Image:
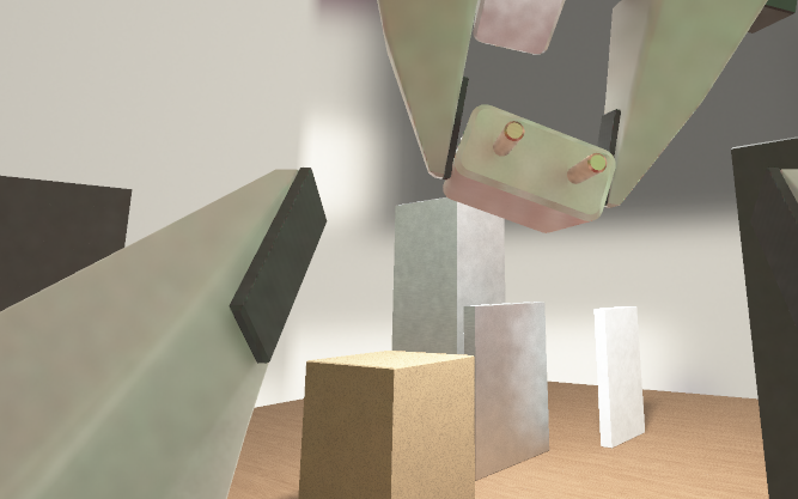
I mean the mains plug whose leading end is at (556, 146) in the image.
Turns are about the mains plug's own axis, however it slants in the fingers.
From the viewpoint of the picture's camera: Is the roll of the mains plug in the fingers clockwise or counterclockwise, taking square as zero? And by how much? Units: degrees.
10° clockwise

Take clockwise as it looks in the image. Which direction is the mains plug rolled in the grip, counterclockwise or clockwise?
Clockwise
